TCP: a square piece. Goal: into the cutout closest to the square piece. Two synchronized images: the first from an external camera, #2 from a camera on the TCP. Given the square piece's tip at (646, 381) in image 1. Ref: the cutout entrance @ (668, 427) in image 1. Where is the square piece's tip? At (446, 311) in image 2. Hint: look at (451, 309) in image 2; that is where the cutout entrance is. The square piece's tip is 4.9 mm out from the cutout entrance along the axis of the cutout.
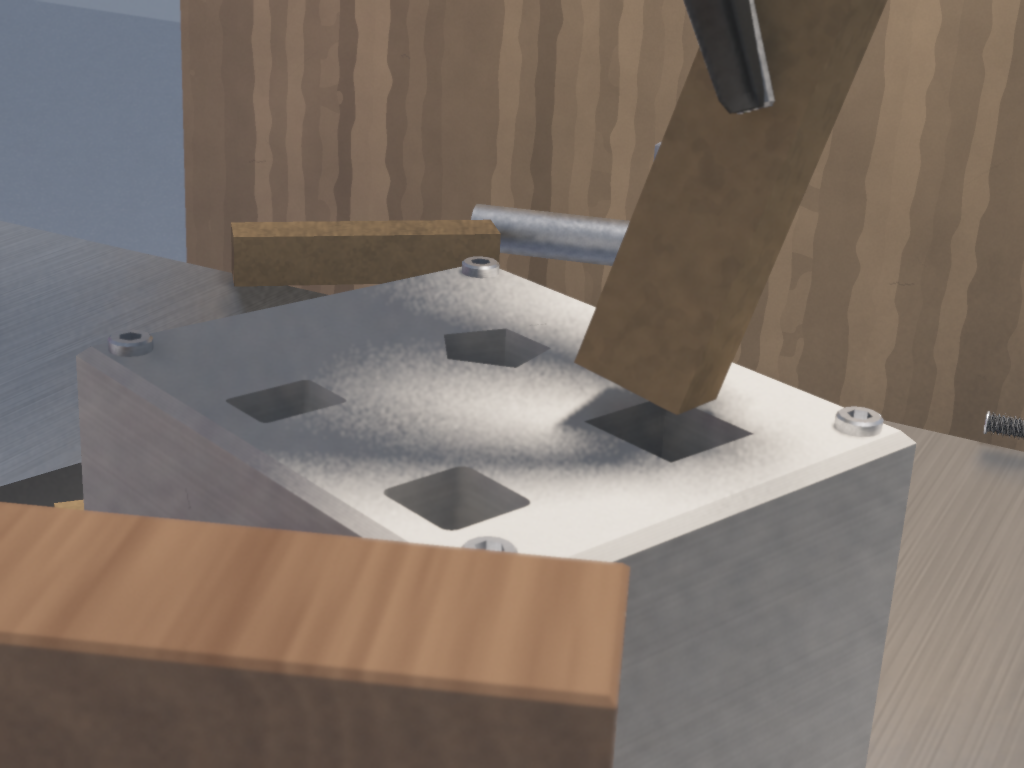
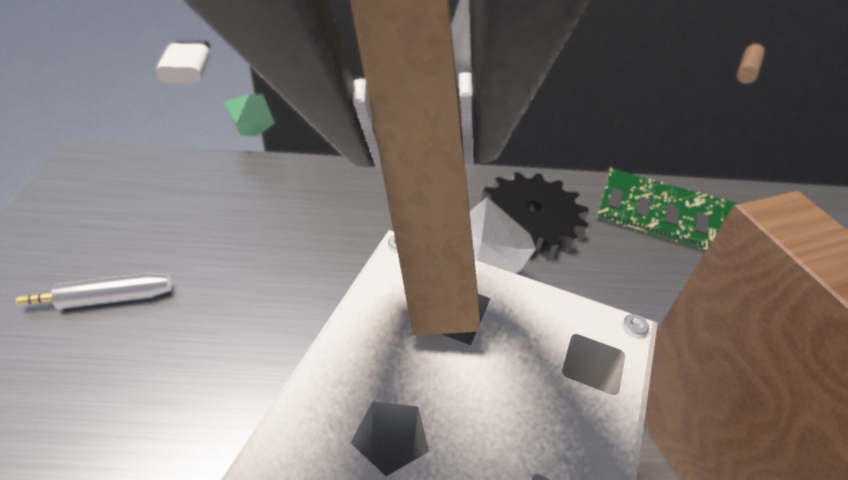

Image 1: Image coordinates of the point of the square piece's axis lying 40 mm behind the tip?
(767, 88)
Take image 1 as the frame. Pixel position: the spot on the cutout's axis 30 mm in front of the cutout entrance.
(690, 200)
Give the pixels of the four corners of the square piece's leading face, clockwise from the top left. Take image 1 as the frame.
(573, 362), (618, 350), (716, 399), (677, 415)
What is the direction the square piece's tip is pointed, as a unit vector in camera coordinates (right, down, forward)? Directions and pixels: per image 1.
[-0.35, 0.89, 0.29]
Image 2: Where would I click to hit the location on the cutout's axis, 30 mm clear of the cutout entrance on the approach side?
(465, 221)
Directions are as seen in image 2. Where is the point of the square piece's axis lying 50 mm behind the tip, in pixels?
(417, 103)
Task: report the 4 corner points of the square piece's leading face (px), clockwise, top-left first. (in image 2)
(416, 294), (477, 289), (480, 331), (412, 335)
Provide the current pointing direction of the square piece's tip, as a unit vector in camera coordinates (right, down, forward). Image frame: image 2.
[0.13, 0.85, 0.51]
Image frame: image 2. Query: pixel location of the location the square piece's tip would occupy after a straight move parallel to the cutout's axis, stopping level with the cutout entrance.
(444, 323)
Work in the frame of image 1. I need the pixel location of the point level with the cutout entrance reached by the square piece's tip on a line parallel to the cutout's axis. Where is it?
(643, 416)
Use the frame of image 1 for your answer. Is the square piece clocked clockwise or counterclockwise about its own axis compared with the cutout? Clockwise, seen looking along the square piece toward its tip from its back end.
counterclockwise
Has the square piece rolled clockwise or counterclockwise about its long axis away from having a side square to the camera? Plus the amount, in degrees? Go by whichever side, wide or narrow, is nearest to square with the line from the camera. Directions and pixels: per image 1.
clockwise, 17°
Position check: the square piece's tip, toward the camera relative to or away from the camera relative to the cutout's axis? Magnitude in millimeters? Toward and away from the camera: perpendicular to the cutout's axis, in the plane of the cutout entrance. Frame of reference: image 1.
away, 3.1 mm
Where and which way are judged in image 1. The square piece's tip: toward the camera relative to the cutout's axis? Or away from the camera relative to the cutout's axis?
away
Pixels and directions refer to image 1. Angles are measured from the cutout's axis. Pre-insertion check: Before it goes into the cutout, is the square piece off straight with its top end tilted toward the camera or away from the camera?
Its top end is tilted 6° away from the camera.
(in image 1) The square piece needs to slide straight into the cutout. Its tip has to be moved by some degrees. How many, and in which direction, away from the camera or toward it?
6 degrees, away from the camera.
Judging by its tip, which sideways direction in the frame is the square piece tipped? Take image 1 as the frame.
Left
